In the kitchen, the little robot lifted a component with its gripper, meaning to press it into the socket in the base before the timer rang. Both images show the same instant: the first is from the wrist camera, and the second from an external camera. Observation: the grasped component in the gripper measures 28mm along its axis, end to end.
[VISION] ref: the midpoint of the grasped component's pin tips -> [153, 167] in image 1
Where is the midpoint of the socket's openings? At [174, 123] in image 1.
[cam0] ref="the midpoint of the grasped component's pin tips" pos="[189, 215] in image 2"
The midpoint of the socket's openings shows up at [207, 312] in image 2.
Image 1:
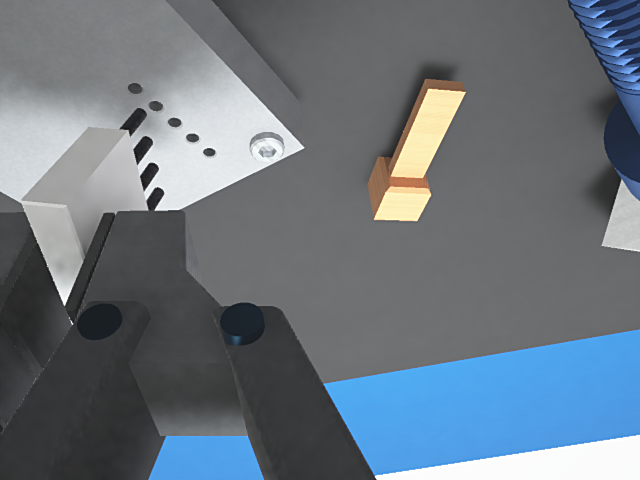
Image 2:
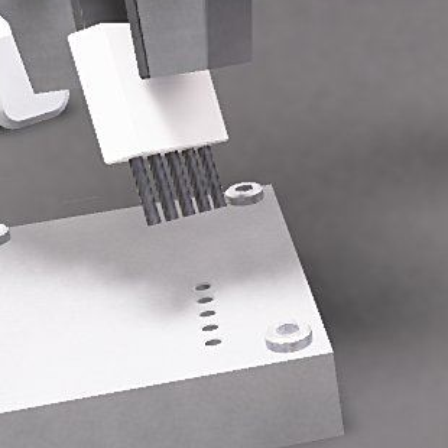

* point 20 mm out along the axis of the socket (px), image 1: [170, 207]
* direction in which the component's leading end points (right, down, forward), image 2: [0.26, 0.95, 0.15]
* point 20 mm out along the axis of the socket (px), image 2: [184, 189]
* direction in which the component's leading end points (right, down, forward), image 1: [0.17, -0.64, 0.75]
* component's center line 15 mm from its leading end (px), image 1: [115, 221]
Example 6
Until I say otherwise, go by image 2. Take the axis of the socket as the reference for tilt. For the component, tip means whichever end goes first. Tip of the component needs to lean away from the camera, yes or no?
Yes
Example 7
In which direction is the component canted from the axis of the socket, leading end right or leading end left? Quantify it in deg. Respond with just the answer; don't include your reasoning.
6 deg right
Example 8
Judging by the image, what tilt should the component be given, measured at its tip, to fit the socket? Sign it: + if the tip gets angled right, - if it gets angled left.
-6°
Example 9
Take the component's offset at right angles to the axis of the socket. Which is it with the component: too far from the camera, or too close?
Too far from the camera, 4.6 mm.
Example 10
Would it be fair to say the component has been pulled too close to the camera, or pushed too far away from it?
pushed
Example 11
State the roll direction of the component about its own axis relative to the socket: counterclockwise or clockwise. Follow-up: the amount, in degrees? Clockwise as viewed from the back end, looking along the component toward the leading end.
29 deg clockwise
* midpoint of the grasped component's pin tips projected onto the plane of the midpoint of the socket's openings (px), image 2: [205, 300]
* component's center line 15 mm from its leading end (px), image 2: [160, 118]
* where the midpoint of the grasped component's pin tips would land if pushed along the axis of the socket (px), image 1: [157, 108]
